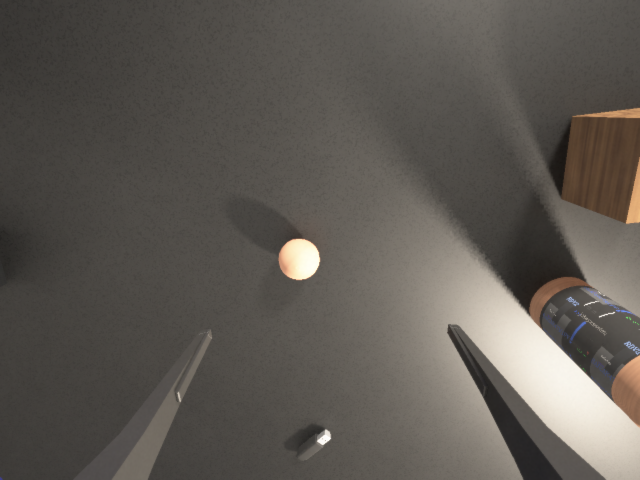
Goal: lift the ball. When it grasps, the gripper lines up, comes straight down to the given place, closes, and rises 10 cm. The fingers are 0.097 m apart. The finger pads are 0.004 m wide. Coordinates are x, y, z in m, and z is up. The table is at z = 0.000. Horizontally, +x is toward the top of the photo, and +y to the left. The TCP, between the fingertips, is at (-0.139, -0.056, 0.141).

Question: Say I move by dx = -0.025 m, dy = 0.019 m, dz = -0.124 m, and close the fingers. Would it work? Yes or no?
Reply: Yes
